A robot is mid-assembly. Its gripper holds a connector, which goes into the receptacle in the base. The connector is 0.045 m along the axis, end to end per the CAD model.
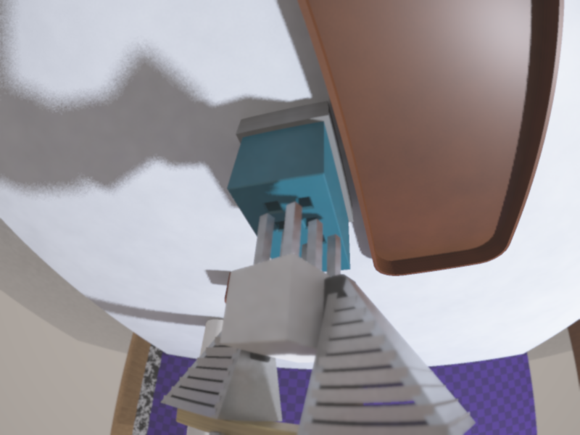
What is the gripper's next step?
Tilt the connector's tail end 5 deg toward the viewer, pivoting on its tip. Turn it 22 deg clockwise, as seen from its tail end. Move the connector 2.2 mm to the left and 10.6 mm away from the viewer. Then push it straight in.
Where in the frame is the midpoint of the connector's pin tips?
(302, 227)
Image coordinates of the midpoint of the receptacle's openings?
(296, 224)
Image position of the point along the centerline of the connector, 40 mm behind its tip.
(294, 338)
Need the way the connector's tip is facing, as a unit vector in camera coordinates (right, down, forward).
[0.07, -0.84, 0.54]
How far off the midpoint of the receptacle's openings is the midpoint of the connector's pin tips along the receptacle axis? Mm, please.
9.2 mm
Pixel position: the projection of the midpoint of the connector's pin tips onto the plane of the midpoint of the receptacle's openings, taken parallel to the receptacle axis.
(303, 208)
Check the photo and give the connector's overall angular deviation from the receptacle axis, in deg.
5 deg
